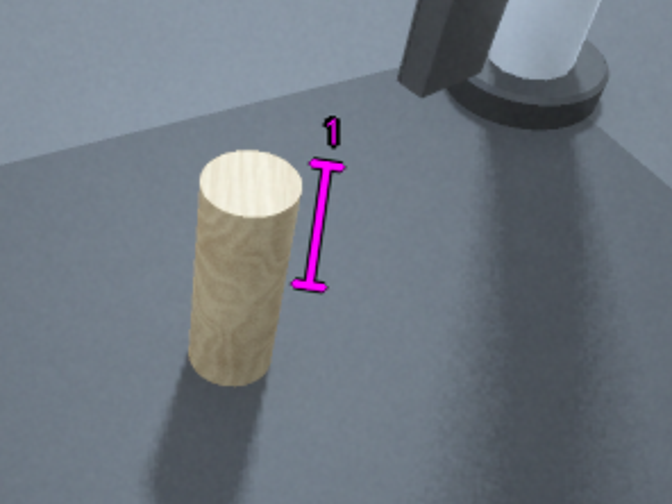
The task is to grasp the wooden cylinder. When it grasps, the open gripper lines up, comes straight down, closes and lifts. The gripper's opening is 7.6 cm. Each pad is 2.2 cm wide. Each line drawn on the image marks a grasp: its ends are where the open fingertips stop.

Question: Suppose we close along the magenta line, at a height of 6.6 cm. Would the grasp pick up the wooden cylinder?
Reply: No
